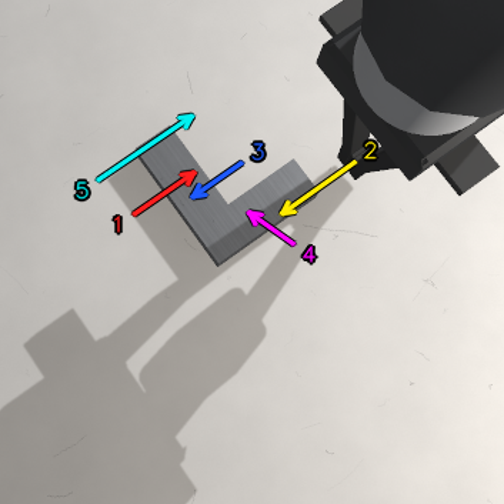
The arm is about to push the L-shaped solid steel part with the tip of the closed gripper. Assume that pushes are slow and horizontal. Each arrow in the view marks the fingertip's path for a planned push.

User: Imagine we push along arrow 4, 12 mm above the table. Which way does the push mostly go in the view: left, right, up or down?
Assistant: left

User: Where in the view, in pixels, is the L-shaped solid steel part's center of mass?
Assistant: [222, 197]

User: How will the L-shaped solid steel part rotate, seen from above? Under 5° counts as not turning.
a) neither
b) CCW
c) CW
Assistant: a
